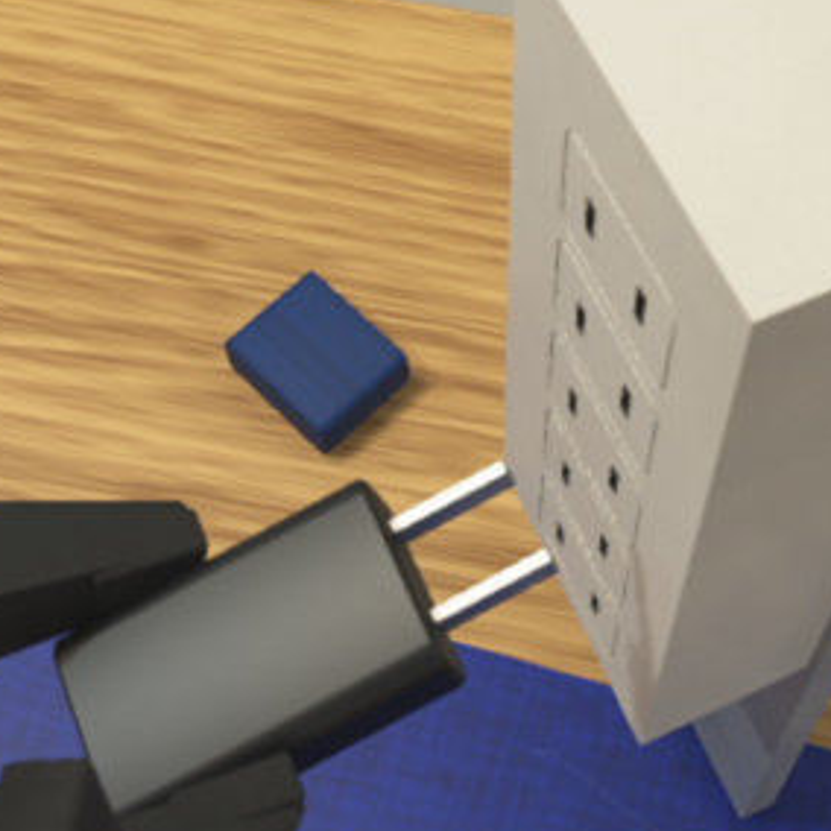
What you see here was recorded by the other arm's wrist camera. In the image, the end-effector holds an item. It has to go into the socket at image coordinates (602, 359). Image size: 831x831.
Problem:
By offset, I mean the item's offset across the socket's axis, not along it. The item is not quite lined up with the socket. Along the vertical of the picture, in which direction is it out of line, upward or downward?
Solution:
Downward
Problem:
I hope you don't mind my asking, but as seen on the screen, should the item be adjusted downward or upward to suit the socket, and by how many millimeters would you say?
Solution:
Upward, 14.4 mm
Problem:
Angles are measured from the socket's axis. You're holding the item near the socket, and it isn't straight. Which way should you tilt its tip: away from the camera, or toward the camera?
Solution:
away
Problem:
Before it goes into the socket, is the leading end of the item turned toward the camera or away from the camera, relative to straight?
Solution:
toward
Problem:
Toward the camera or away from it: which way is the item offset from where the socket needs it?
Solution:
Away
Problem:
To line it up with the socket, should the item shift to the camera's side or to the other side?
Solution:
the camera's side
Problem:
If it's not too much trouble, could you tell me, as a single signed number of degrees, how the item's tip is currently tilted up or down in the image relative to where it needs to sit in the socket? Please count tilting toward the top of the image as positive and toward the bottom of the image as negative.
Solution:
+5.1°
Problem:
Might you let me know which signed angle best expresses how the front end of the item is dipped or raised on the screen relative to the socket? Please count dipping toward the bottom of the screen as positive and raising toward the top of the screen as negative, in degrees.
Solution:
-5.1°
